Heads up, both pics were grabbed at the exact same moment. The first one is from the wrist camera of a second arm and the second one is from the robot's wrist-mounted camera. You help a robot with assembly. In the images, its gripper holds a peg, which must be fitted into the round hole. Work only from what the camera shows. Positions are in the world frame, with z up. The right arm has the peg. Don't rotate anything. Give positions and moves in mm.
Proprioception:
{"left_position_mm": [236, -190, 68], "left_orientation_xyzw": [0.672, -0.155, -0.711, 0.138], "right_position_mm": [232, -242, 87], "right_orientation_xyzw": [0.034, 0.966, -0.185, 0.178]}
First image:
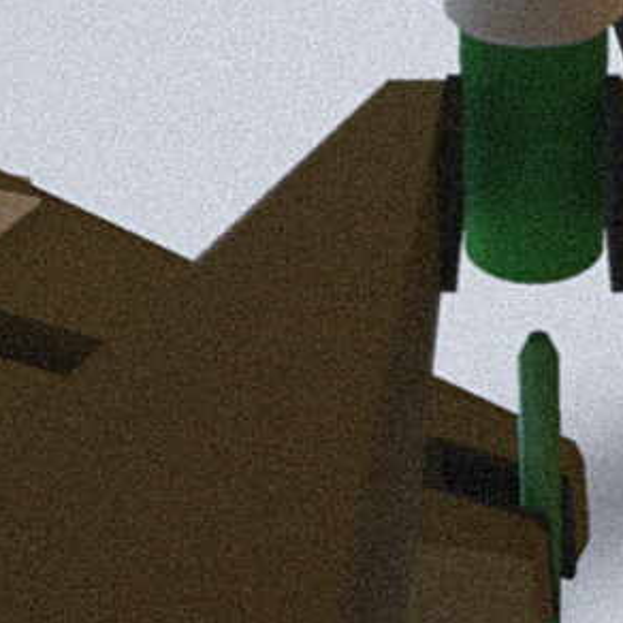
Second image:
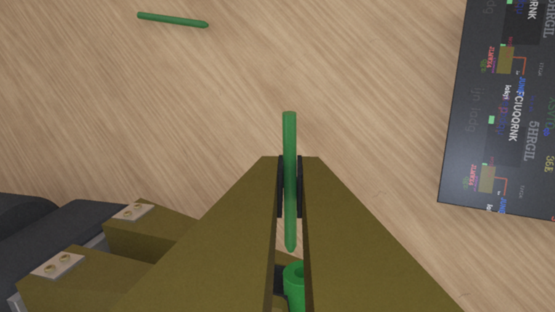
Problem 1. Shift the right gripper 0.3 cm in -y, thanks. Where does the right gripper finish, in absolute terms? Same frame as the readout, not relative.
[232, -245, 87]
